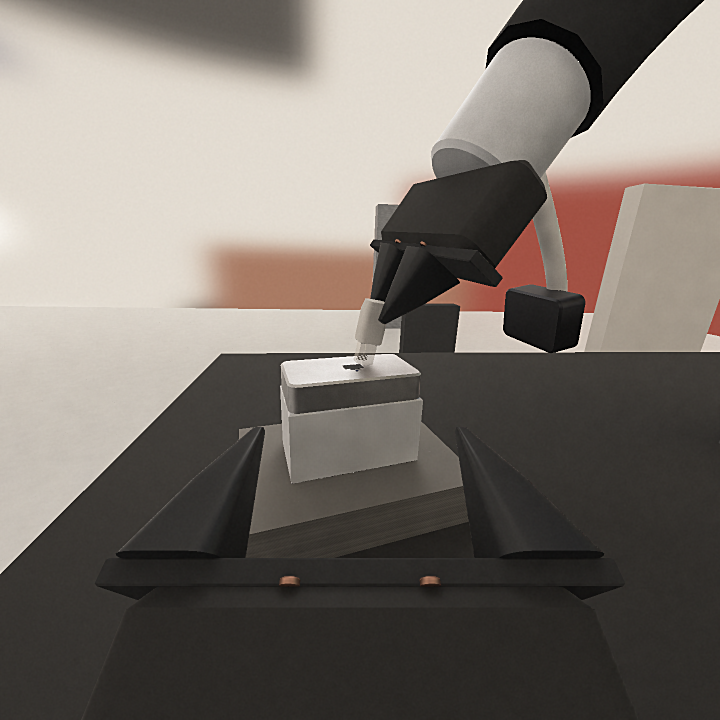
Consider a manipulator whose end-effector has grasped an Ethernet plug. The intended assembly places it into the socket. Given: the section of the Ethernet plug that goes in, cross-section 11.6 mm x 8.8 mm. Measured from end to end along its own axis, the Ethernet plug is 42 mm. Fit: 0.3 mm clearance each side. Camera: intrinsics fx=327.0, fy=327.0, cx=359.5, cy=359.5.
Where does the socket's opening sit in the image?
[352, 366]
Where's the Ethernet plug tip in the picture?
[362, 362]
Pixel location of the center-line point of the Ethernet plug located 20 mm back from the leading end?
[369, 334]
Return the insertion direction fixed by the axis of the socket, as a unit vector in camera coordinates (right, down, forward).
[-0.03, 0.95, 0.31]
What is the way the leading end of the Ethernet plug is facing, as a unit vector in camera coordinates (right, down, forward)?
[-0.21, 0.93, 0.31]
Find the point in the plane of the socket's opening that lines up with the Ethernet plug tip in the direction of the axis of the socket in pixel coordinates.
[362, 366]
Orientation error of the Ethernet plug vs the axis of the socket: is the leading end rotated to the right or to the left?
left
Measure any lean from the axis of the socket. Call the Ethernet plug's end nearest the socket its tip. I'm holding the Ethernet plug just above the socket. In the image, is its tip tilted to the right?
No
